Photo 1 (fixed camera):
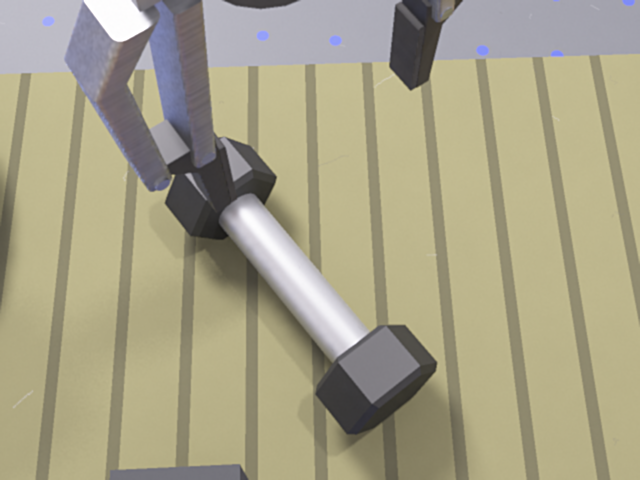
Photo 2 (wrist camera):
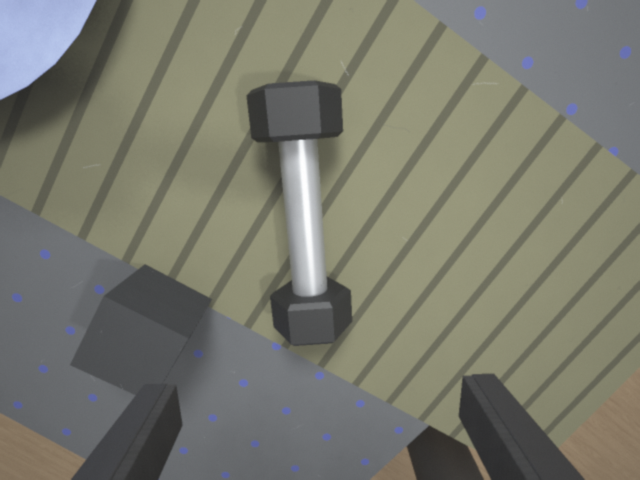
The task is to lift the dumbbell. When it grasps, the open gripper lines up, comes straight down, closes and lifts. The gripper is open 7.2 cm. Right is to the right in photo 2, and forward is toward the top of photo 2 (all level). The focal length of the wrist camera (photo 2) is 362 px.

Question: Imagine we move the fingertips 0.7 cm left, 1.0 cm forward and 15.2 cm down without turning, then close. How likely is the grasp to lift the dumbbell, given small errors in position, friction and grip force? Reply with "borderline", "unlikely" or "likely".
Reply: borderline
